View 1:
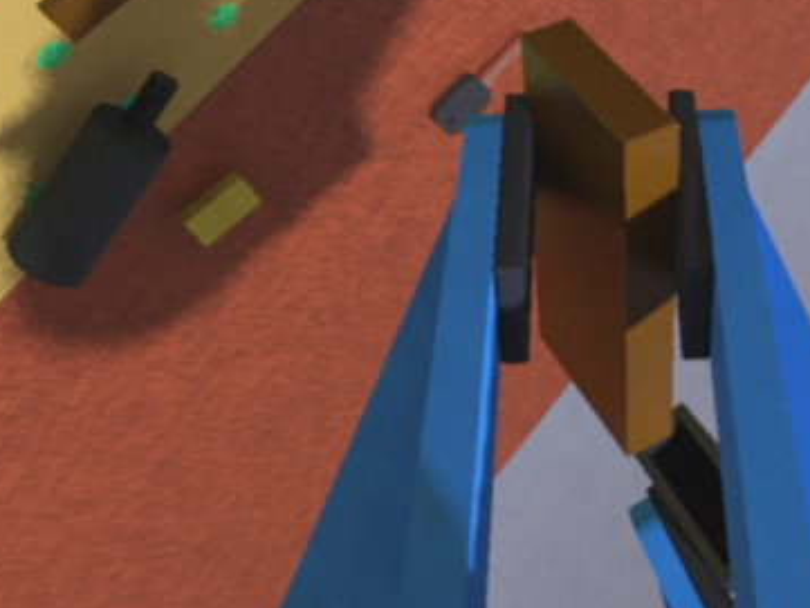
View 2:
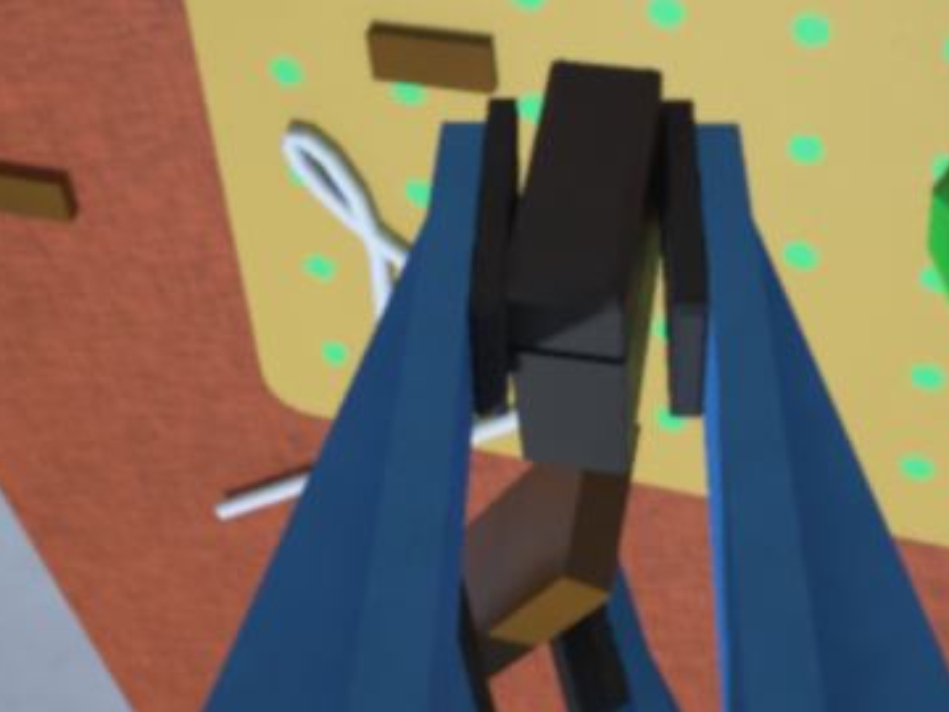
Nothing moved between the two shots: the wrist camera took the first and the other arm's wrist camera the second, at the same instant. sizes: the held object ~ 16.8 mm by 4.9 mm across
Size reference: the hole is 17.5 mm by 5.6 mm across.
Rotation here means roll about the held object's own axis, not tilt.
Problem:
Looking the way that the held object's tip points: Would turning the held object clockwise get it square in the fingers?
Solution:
yes

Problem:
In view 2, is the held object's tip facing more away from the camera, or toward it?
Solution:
toward
